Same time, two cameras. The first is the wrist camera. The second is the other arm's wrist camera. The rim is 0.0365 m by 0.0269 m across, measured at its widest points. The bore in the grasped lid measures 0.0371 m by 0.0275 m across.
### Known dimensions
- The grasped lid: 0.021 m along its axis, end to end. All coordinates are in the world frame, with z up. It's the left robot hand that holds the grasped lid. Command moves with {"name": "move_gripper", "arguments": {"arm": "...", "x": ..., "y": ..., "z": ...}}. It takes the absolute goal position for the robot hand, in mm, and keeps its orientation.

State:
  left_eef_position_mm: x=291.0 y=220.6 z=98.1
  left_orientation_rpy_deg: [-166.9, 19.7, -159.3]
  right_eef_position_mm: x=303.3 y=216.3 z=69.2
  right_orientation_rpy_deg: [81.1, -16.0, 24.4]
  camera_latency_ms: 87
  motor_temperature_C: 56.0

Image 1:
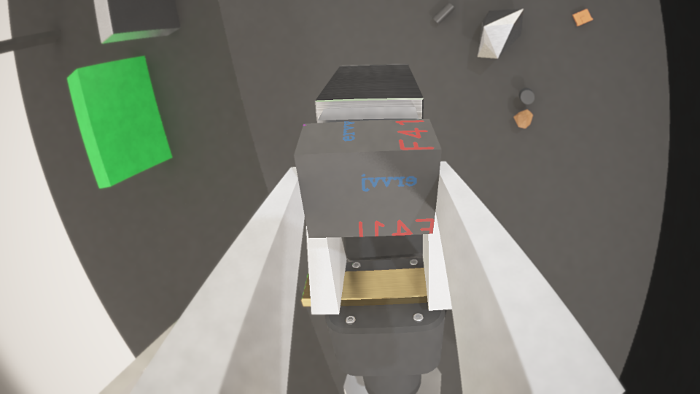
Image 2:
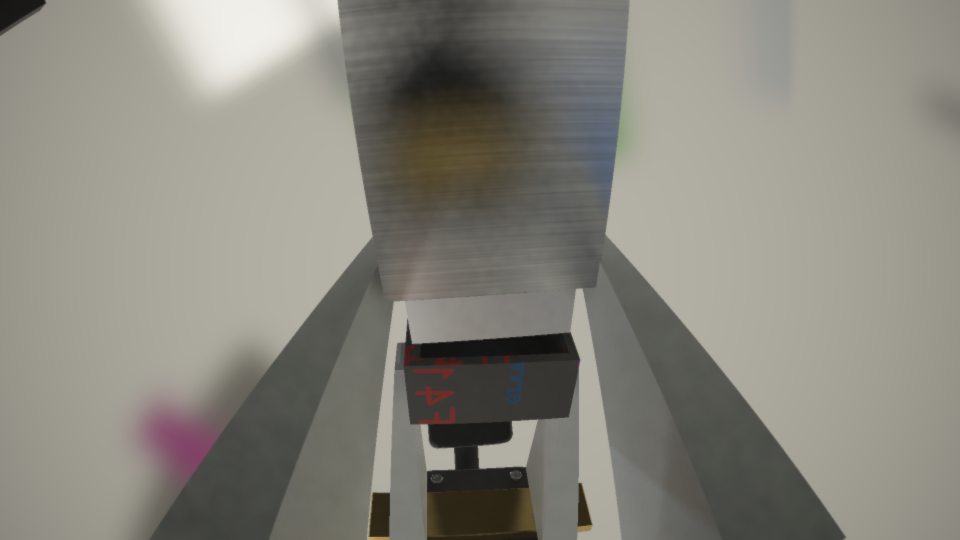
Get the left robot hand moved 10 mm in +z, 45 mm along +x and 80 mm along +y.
{"name": "move_gripper", "arguments": {"arm": "left", "x": 336.0, "y": 300.6, "z": 108.1}}
